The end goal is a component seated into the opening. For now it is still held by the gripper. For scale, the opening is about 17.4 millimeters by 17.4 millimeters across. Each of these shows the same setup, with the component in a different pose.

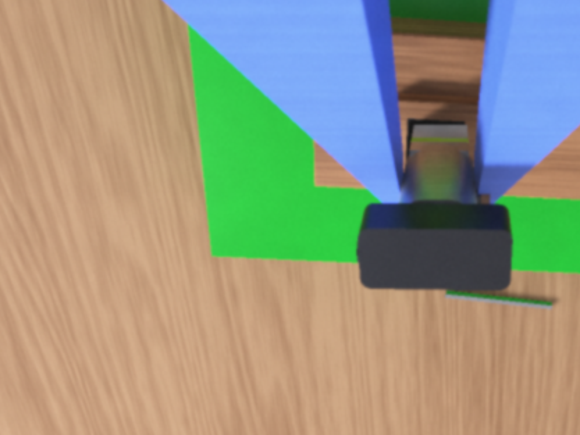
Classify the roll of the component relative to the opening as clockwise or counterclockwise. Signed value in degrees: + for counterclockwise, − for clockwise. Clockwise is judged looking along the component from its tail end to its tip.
4
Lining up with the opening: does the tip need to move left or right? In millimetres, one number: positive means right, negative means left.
-2.0
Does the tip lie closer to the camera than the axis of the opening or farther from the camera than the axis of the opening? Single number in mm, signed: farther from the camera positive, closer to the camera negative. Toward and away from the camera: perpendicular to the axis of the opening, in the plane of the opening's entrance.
0.3
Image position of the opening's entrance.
[434, 146]
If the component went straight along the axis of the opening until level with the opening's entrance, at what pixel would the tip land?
[440, 147]

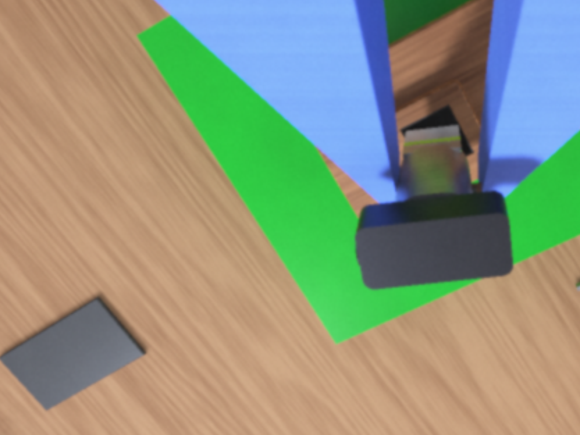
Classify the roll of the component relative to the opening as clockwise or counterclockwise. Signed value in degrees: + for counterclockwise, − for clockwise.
-21
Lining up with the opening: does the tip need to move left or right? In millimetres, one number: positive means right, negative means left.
0.2
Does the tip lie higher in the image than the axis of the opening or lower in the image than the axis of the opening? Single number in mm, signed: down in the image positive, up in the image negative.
1.7
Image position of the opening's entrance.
[437, 141]
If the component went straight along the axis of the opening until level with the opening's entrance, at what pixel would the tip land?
[436, 146]

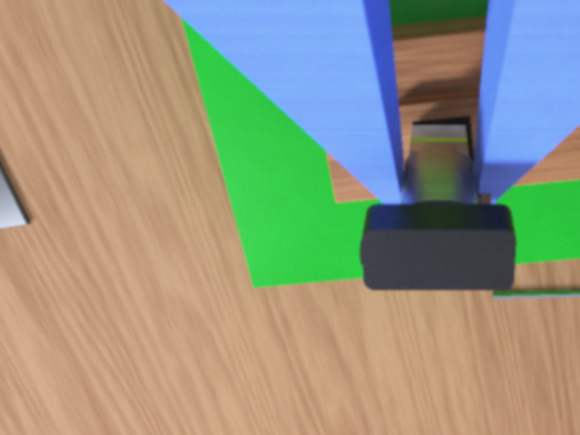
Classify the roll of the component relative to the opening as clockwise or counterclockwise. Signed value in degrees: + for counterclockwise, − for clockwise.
-6
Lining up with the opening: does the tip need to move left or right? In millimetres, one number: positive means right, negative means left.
1.8
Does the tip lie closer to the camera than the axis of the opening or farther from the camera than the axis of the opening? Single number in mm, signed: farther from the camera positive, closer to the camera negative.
0.6
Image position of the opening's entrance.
[444, 145]
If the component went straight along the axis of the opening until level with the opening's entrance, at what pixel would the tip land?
[438, 147]
